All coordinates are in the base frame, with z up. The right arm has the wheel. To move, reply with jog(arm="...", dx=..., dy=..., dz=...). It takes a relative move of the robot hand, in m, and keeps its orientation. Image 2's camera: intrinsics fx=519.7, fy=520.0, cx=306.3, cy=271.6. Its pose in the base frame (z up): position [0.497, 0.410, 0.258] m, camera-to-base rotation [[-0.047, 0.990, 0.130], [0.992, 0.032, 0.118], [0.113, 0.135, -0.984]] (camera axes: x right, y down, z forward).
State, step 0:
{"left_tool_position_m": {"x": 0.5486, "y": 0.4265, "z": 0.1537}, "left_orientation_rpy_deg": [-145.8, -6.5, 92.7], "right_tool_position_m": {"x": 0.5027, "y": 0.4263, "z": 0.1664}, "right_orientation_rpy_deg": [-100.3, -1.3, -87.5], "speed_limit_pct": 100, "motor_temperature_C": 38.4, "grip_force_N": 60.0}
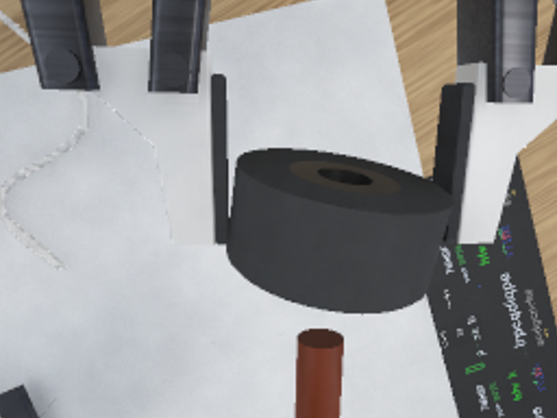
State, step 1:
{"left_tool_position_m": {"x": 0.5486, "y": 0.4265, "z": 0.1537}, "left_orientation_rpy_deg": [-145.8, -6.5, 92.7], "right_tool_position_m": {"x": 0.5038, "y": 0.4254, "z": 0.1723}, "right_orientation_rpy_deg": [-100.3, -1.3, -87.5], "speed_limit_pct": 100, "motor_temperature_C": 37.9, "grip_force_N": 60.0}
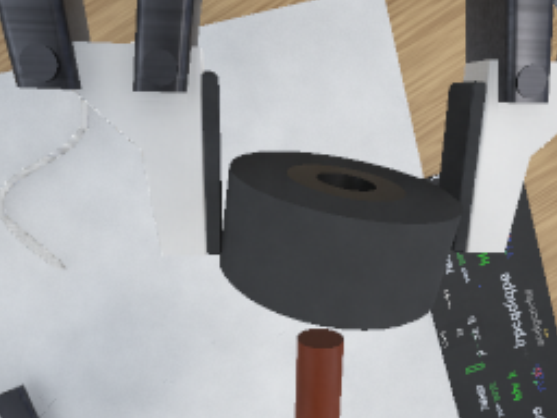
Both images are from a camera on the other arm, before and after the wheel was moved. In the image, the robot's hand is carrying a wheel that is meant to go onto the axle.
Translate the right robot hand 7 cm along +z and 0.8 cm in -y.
jog(arm="right", dx=0.0000, dy=-0.0080, dz=0.0700)
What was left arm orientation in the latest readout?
[-145.8, -6.5, 92.7]
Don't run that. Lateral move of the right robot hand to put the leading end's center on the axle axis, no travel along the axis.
jog(arm="right", dx=-0.0009, dy=0.0000, dz=-0.0050)
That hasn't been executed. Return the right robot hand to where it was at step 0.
jog(arm="right", dx=-0.0011, dy=0.0009, dz=-0.0059)
